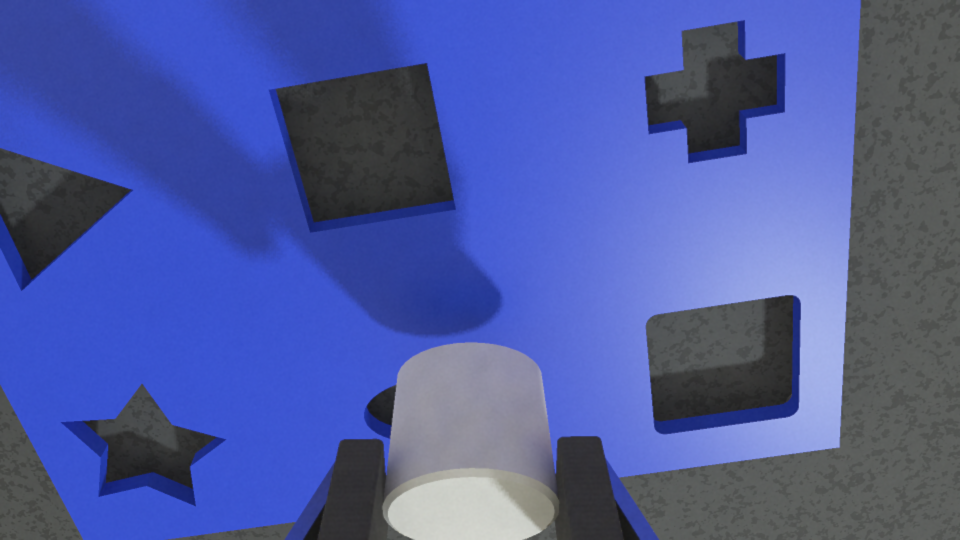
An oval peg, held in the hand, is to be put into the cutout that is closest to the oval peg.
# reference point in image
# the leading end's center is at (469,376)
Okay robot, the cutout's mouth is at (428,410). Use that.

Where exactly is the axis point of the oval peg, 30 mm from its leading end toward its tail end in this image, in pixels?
(471,488)
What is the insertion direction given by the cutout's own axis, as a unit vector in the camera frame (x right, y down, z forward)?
[-0.02, -0.48, 0.88]
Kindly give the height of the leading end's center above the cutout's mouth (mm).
12.3 mm
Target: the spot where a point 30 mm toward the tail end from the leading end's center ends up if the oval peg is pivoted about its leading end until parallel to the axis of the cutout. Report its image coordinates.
(471,488)
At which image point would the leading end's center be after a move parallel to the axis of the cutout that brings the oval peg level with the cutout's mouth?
(469,340)
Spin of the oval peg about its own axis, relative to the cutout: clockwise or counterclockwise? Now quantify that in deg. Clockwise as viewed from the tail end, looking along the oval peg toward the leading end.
Clockwise, 9°
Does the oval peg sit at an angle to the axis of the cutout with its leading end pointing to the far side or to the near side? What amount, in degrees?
0°
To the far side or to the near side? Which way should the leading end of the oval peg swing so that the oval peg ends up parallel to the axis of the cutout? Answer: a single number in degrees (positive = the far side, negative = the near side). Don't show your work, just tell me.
0
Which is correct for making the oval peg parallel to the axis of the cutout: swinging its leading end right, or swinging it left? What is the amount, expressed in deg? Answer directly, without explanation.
0°
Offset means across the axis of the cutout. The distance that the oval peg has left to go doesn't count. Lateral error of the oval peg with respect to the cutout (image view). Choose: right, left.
Right
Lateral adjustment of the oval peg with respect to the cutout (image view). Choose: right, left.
Left
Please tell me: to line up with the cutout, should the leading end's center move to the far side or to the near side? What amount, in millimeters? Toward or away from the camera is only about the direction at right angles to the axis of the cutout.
Far side, 17.8 mm
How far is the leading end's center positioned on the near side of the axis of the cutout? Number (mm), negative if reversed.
+17.8
